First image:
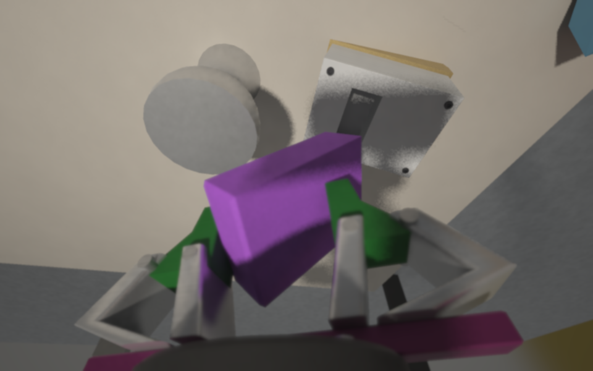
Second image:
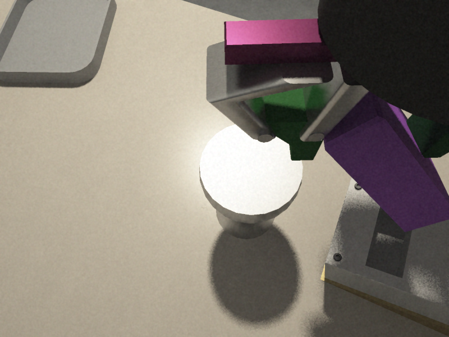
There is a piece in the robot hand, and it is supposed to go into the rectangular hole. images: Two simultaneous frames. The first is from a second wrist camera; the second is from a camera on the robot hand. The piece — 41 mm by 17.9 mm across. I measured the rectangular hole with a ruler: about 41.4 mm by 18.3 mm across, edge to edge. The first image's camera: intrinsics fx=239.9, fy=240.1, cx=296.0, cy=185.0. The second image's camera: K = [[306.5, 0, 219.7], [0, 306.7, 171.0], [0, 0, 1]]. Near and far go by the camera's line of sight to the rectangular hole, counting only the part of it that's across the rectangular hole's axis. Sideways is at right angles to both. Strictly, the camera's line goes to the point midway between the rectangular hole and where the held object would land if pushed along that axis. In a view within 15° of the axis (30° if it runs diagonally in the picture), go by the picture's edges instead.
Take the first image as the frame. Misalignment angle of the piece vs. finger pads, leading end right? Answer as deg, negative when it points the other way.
+44
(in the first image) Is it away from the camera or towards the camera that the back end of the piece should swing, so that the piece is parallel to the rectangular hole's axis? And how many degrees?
Away, 7 degrees
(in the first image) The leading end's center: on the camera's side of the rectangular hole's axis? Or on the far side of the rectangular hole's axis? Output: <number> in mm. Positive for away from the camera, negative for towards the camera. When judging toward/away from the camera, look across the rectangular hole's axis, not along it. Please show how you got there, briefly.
The first image: leading end at (345, 178), rectangular hole at (354, 123)
The second image: leading end at (414, 183), rectangular hole at (391, 236)
Let g be the gap along the axis, d the offset away from the first image's camera, and s the offset to the right in the first image
s ≈ -1.1 mm
In the first image it looks 23.6 mm out along the axis: 0.44 g + 0.9 d + 0.01 s = 23.6
In the second image it looks 23.9 mm out along the axis: 0.37 g - 0.83 d + 0.42 s = 23.9
Solving: g = 59.5 mm, d = -2.8 mm
Answer: -2.8
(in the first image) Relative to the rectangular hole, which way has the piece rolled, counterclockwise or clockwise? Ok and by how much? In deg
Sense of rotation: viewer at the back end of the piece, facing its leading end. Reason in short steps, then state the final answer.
Across its leading end, its midline runs from (344, 135) to (347, 214)
Matched to the rectangular hole, that would run from (361, 142) to (333, 206)
So it's rolled about 25° counterclockwise
Answer: Counterclockwise, 25 degrees
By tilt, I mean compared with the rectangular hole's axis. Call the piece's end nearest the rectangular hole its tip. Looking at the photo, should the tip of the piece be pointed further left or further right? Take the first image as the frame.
It should be pointed further left.
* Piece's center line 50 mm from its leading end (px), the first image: (253, 235)
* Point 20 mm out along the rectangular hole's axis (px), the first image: (352, 139)
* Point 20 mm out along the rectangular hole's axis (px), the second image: (398, 224)
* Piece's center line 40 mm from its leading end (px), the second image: (367, 124)
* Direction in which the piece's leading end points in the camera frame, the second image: [0.71, 0.53, 0.46]
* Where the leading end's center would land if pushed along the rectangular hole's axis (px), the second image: (388, 232)
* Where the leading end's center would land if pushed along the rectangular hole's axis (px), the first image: (353, 120)
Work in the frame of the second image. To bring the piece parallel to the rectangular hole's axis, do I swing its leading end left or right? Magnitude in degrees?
Left, 32 degrees
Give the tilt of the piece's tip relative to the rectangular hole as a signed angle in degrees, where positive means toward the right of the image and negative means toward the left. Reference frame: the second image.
+32°
